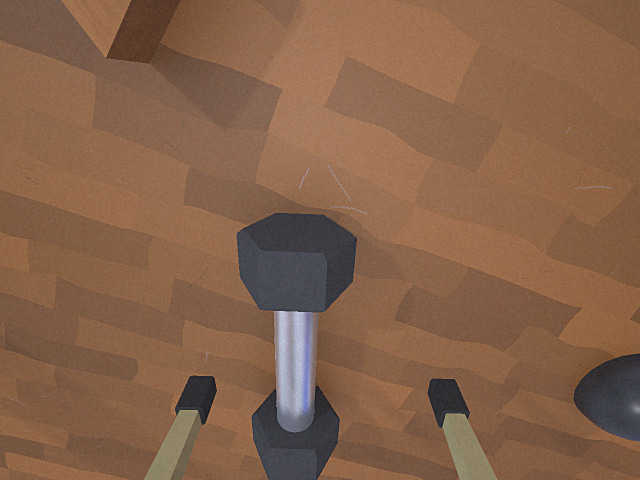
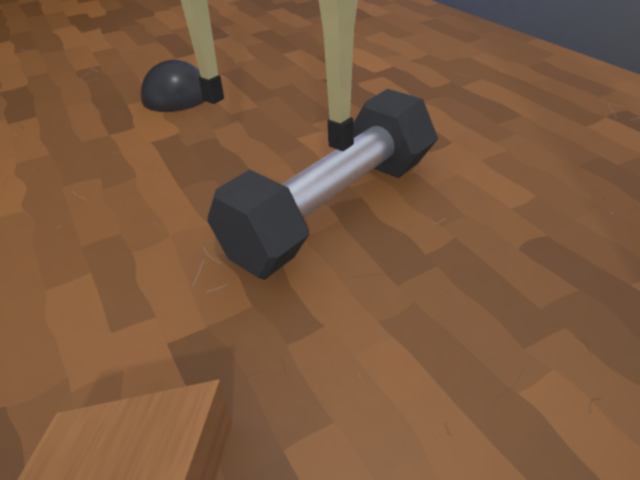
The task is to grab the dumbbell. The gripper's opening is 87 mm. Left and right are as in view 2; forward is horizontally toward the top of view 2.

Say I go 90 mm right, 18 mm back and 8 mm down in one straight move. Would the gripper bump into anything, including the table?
No
